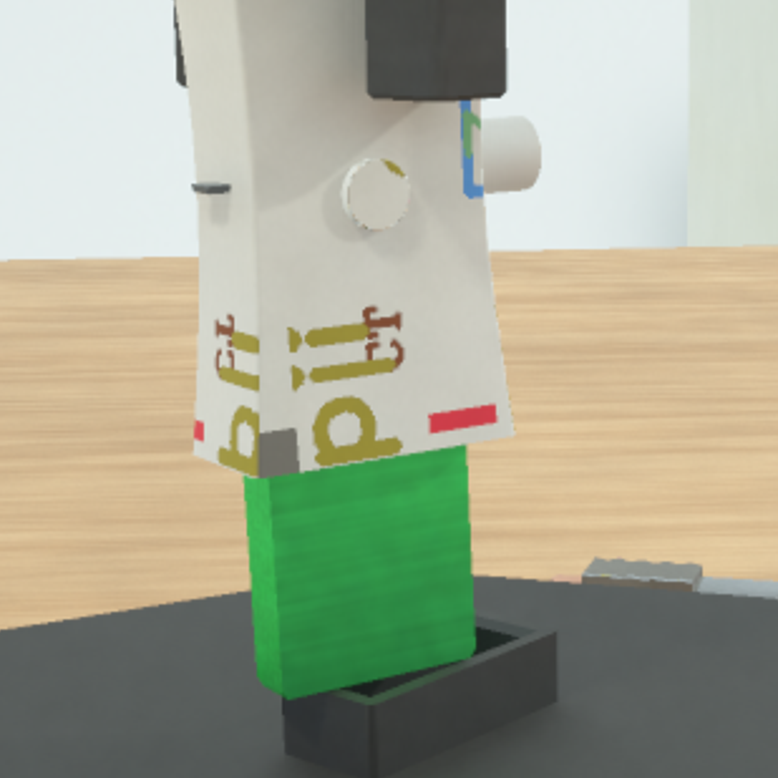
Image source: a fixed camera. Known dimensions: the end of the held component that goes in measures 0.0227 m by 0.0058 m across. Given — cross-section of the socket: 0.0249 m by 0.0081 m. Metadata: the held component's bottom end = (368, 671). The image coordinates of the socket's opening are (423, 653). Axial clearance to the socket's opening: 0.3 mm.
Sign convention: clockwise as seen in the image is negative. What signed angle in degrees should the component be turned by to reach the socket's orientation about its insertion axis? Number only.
17.5
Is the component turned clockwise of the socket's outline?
Yes.
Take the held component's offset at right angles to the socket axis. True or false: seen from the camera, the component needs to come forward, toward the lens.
False
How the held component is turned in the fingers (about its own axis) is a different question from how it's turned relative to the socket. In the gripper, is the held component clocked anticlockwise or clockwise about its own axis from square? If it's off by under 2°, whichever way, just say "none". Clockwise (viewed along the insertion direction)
Clockwise
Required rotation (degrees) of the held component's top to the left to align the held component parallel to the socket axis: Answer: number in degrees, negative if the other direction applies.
-1.2
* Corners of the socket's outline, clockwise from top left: (313, 676), (471, 617), (526, 631), (370, 693)
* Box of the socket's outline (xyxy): [313, 617, 526, 693]
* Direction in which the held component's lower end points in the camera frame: [0.03, 0.97, 0.25]
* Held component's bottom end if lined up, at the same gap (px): (423, 650)
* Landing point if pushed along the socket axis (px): (368, 674)
